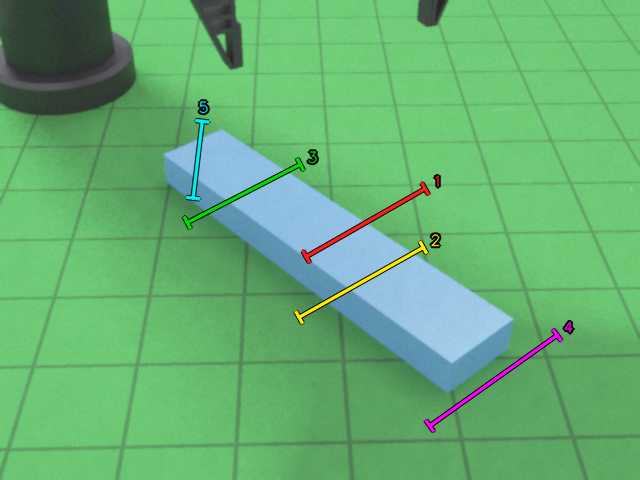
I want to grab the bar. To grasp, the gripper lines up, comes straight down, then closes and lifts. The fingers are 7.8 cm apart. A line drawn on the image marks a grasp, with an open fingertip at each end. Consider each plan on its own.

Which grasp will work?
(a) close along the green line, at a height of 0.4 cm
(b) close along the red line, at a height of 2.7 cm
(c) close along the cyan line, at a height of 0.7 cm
(a)
